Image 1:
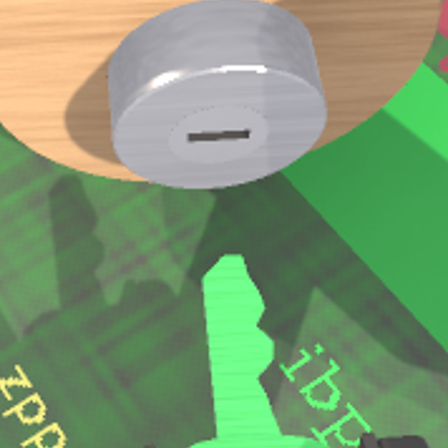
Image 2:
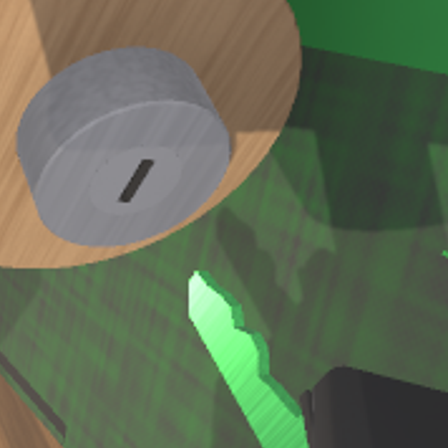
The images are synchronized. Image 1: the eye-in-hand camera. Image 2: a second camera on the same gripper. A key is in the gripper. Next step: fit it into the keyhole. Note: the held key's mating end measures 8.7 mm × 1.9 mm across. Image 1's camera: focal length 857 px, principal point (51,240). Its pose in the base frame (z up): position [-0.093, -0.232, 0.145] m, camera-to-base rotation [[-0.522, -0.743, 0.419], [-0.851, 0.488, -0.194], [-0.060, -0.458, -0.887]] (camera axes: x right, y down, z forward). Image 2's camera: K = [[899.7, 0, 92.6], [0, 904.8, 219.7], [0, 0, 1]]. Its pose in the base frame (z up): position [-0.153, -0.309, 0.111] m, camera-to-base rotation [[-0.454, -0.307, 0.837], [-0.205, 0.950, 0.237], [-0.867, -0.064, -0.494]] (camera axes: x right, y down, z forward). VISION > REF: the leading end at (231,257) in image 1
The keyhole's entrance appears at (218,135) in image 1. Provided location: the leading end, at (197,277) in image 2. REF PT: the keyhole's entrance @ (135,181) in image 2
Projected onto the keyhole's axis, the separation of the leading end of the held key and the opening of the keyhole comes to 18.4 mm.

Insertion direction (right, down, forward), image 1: [-0.03, -0.89, 0.46]

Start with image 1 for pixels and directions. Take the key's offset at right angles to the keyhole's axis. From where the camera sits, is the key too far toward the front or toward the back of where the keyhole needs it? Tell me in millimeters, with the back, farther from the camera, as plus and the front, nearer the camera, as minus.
+3.2 mm

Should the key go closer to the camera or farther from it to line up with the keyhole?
Closer
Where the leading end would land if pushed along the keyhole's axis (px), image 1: (216,147)
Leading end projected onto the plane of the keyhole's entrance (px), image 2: (153,182)
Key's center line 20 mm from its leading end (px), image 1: (247,400)
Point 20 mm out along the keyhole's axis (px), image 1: (236,258)

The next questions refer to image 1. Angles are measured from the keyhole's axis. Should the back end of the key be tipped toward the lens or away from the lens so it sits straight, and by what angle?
Toward the lens, 7°
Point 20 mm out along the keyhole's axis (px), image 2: (182,285)
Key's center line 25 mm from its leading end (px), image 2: (288,434)

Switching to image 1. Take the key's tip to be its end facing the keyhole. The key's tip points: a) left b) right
b

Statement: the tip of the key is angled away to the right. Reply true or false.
true

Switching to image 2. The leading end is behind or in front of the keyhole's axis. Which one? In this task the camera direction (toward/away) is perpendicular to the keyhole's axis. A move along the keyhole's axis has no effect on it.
Behind
